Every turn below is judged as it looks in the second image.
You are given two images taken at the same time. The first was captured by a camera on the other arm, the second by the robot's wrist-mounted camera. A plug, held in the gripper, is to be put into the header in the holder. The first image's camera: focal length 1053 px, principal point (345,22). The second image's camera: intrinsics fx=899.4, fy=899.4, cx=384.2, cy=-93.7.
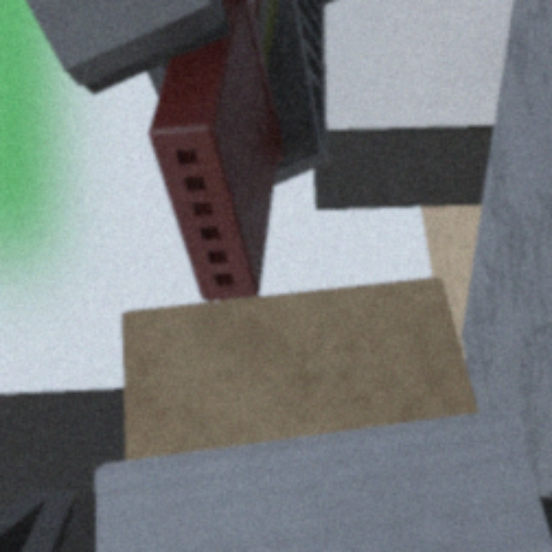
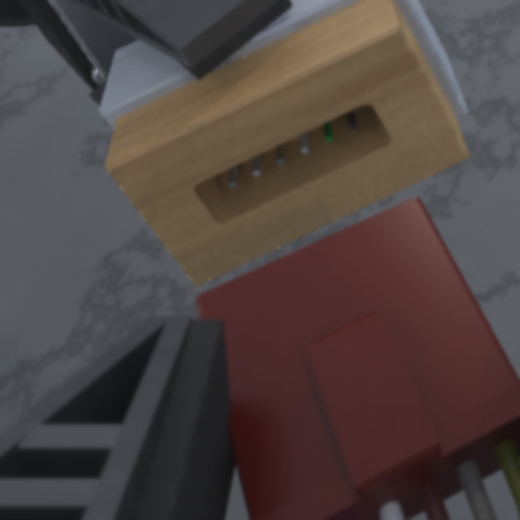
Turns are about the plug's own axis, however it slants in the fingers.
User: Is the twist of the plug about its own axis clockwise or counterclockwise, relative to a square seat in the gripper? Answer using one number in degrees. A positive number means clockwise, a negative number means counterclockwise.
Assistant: -9
